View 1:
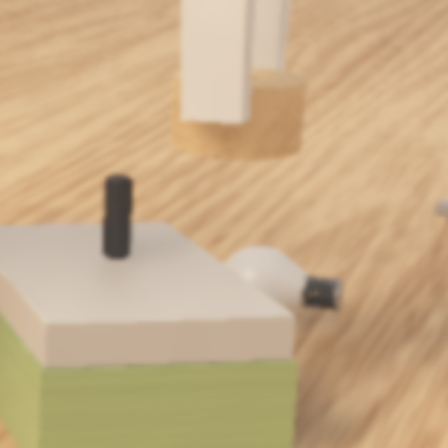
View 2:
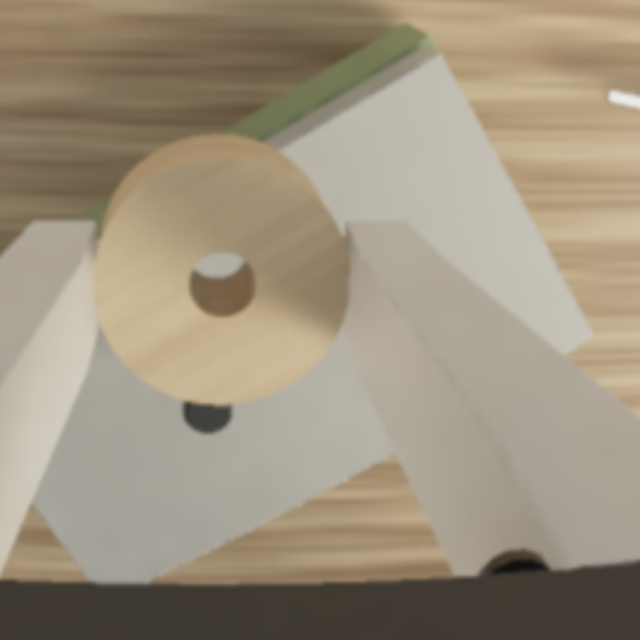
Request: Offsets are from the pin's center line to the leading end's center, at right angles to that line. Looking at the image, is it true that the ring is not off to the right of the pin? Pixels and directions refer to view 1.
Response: No
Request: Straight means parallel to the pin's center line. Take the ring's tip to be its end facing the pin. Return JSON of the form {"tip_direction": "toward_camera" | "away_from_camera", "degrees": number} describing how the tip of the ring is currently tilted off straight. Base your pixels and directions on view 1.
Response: {"tip_direction": "away_from_camera", "degrees": 2.1}
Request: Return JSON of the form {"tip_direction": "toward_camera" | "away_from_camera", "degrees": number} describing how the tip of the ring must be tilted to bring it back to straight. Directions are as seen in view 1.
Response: {"tip_direction": "toward_camera", "degrees": 2.1}
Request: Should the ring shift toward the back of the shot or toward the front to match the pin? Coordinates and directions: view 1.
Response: Toward the back
